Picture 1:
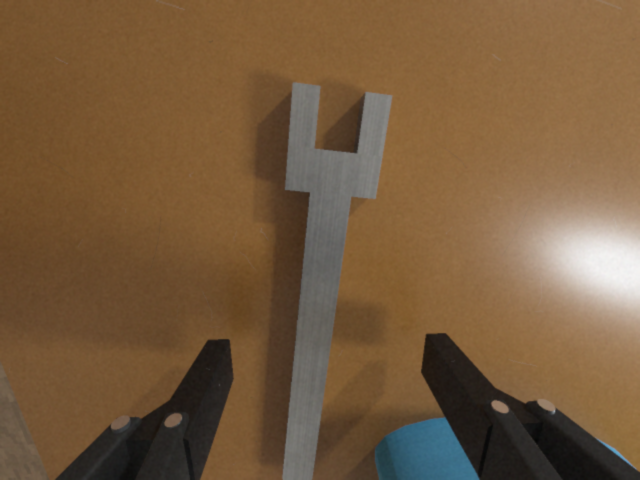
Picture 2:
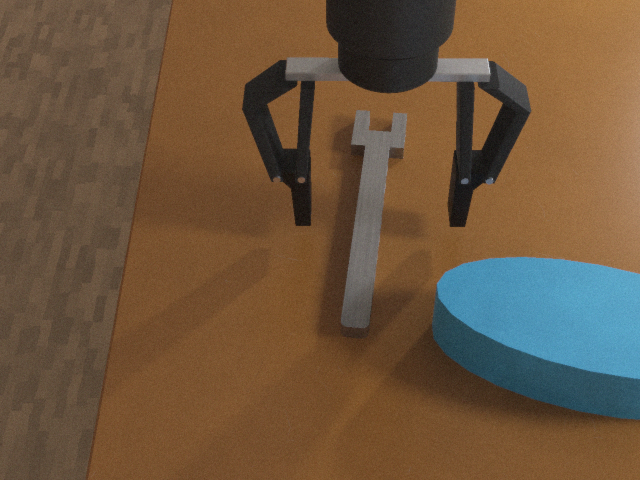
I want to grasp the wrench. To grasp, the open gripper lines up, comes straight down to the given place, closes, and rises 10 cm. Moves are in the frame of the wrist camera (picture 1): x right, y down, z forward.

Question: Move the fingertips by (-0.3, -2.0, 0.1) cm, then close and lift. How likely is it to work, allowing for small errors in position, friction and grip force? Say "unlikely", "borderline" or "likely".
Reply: borderline
